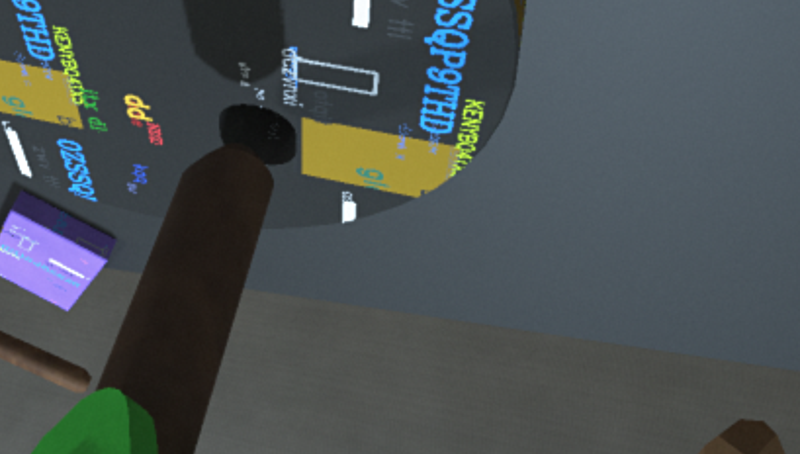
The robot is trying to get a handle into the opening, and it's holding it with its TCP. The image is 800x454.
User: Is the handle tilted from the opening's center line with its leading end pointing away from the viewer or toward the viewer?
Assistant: away

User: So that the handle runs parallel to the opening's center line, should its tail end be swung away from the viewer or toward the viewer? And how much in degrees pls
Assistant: away, 14.9°

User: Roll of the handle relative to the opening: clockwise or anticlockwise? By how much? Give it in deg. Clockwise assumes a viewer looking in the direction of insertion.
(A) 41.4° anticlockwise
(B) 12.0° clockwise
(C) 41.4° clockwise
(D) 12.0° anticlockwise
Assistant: C

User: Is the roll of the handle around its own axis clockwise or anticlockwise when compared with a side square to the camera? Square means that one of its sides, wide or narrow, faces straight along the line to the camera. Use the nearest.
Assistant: clockwise

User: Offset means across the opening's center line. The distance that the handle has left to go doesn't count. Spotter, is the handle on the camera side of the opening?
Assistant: Yes

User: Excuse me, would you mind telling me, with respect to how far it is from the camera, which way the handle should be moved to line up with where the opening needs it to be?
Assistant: Farther from the camera

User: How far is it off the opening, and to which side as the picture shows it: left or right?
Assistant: 2.1 mm to the left
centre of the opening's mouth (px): [257, 135]
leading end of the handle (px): [233, 164]
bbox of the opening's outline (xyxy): [218, 104, 296, 164]
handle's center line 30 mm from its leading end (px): [172, 338]
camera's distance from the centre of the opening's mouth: 15.8 cm
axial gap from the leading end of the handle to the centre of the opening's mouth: 10.3 mm
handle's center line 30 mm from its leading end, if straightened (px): [169, 371]
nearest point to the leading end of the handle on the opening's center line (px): [239, 194]
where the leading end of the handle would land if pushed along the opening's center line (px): [251, 103]
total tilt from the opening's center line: 15.0°
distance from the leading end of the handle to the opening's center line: 7.8 mm
